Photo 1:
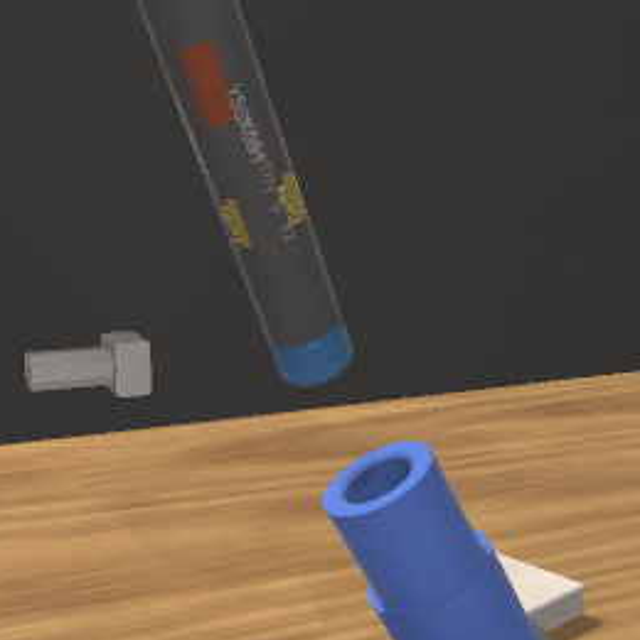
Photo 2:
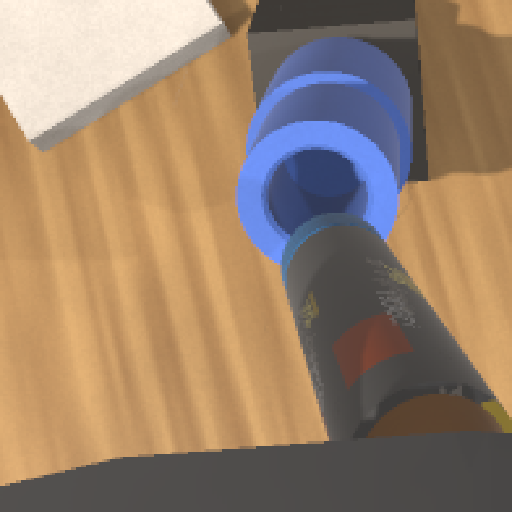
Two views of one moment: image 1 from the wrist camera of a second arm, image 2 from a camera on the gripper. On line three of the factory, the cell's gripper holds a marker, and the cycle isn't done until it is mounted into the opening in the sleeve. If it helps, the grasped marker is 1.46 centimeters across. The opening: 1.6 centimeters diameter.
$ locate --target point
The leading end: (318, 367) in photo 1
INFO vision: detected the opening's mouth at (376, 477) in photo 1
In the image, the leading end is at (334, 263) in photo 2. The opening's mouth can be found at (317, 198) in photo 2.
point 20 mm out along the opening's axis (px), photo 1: (333, 401)
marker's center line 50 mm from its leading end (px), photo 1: (228, 116)
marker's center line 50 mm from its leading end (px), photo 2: (392, 382)
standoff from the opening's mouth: 29.6 mm
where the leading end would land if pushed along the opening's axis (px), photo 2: (346, 195)
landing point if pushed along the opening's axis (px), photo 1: (384, 484)
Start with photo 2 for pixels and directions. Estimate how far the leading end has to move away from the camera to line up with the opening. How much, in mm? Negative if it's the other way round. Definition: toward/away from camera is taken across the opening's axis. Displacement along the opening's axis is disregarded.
+1.5
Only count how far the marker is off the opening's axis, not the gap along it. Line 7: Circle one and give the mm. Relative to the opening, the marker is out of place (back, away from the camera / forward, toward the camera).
Forward, toward the camera, 1.5 mm
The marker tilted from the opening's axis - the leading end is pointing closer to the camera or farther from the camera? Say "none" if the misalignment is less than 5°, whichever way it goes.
farther
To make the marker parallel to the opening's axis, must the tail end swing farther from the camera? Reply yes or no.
yes
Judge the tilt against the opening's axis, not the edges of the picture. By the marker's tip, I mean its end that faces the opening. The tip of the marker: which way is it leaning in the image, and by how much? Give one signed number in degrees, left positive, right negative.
8°
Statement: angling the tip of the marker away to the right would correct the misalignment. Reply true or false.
true
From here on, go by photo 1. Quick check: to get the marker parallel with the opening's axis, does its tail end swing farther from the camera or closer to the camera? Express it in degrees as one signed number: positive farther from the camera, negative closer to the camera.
+10
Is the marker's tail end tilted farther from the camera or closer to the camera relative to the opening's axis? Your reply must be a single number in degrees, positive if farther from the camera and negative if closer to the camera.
-10
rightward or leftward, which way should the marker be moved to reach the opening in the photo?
leftward
